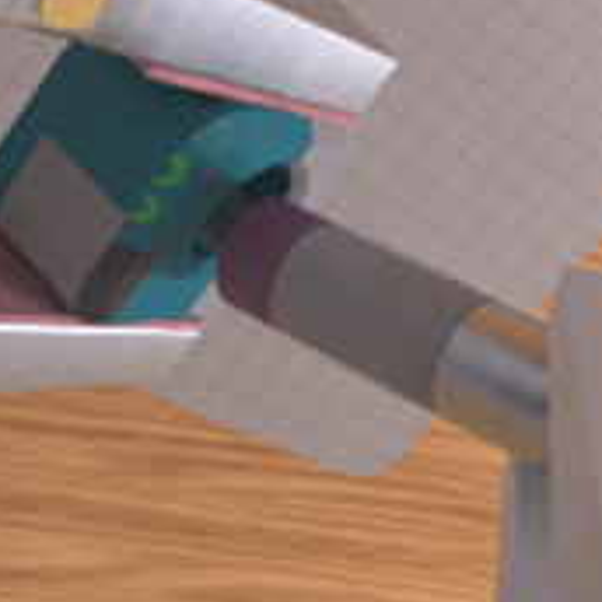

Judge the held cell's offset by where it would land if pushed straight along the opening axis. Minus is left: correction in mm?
2 mm
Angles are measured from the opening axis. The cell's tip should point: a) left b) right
b
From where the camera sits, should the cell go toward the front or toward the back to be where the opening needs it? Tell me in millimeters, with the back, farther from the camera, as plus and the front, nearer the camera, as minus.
+1 mm
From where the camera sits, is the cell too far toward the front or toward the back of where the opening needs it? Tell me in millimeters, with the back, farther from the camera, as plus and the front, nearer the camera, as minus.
-1 mm
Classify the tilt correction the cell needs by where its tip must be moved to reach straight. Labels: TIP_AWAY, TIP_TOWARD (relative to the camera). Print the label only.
TIP_TOWARD
